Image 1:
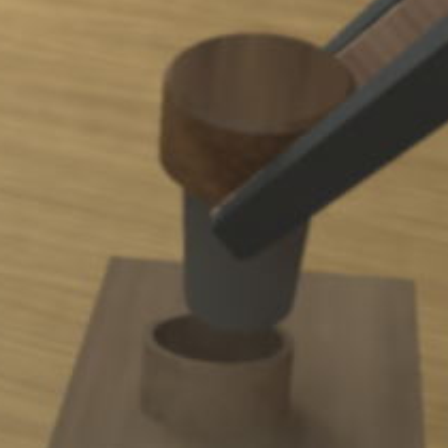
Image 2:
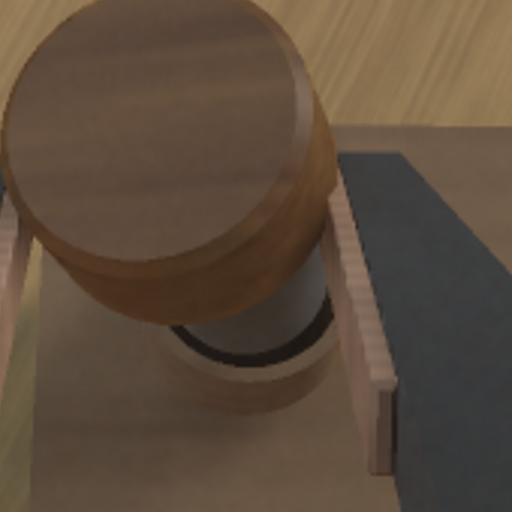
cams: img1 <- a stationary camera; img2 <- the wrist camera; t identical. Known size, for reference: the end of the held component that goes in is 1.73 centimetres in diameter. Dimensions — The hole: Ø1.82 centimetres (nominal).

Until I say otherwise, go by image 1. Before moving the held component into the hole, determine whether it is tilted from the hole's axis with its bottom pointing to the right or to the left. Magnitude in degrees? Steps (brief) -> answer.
Bottom at (238,298)
30 mm back along its center line: (256,108)
If it were straight, that would be at (255,84)
The difference has a component of 2.6 px to the right
At about 7.84 px/mm, that's 2.6 / 7.84 = 0.3 mm
Its top leans asin(0.3 / 30) = 1° that way, so its bottom points to the left
Answer: left, 1°
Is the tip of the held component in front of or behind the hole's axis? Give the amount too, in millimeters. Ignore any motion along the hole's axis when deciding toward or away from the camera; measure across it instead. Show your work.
Image 1: bottom at (238,298), hole at (218,337)
Image 2: bottom at (248,274), hole at (247,274)
Let g be the gap along the axis, d the offset away from image 1's camera, and s the offset to the right in image 1
s ≈ 2.3 mm
In image 1 it looks 5.5 mm out along the axis: 0.93 g + 0.38 d = 5.5
In image 2 it looks 0.1 mm across the axis (right is positive): 0.99 d + 0.16 s = 0.1
Solving: g = 6.0 mm, d = -0.3 mm
Answer: in front, 0.3 mm
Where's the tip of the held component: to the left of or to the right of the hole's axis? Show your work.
Bottom at (238,298), hole at (218,337)
Gap along the axis ≈ 6.0 mm
Pushed straight in, it lands at (235,339)
Its miss has a component of 16.9 px to the right
Scale that way ≈ 7.31 px/mm
Offset = 16.9 / 7.31 = 2.3 mm
Answer: right
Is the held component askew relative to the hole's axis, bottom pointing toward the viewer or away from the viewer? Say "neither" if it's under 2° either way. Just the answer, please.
away
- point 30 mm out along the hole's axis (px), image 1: (234,127)
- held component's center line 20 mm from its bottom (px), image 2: (196,191)
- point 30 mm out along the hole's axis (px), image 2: (264,137)
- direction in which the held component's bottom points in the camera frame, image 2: [0.27, 0.49, 0.83]
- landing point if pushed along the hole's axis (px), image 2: (245,297)
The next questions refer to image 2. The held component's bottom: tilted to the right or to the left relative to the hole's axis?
right
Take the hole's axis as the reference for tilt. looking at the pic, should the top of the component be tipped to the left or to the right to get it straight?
right
